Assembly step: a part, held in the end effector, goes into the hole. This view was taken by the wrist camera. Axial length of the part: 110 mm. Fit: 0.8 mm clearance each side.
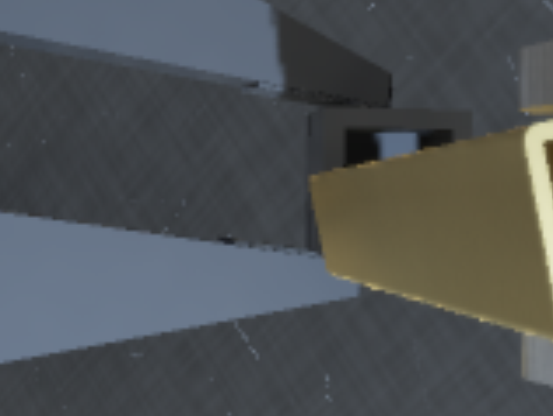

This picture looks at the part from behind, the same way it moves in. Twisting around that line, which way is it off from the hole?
Counterclockwise.
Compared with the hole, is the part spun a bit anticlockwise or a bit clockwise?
anticlockwise
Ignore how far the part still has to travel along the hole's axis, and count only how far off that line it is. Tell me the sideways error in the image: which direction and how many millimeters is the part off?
Left, 5 mm
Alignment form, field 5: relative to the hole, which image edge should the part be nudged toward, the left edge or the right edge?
Right edge
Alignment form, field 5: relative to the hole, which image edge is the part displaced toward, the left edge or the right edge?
Left edge
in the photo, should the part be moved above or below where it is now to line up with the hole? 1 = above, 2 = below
1
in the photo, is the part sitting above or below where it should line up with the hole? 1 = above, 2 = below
2
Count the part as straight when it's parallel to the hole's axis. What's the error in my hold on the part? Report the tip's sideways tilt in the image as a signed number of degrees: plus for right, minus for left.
-2°
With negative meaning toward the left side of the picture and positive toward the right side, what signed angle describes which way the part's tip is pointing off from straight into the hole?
-2°
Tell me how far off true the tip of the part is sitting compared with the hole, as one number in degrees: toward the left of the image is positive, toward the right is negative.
2°
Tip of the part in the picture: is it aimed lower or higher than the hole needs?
lower
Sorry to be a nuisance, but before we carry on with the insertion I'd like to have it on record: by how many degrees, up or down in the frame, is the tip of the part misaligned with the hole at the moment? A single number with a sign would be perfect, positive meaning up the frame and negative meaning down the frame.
-2°
